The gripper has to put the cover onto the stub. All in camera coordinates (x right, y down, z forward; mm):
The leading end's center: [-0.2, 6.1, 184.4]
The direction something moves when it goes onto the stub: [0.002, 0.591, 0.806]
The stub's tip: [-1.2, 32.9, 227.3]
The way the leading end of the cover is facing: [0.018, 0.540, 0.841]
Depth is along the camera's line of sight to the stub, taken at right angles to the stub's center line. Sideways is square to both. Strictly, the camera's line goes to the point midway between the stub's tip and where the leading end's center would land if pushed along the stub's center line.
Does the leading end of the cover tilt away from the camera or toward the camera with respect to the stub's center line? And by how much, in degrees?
4° away
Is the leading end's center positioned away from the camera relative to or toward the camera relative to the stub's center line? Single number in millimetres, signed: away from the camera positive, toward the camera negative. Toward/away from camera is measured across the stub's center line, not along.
-3.7
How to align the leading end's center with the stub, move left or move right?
Left
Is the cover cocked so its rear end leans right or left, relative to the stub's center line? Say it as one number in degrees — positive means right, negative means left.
-1
